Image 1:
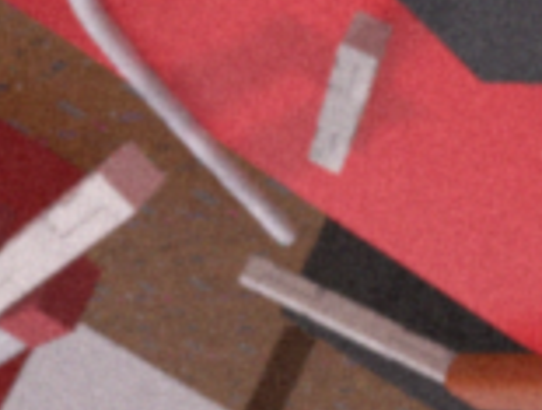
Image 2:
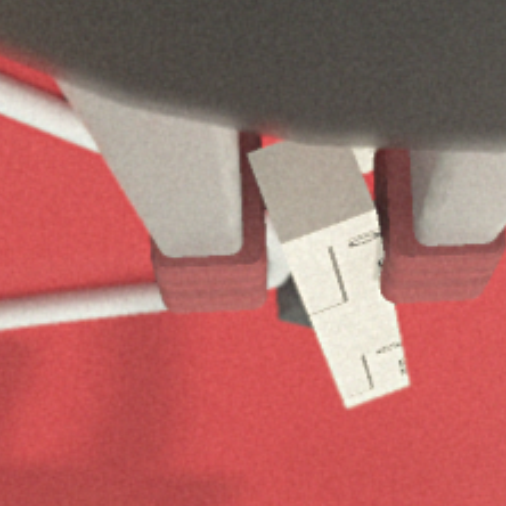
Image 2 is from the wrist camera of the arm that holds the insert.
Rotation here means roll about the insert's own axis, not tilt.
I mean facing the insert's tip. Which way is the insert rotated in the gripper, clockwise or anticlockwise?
Clockwise
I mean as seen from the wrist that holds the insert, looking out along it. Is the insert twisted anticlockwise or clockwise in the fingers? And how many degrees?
Anticlockwise, 17°
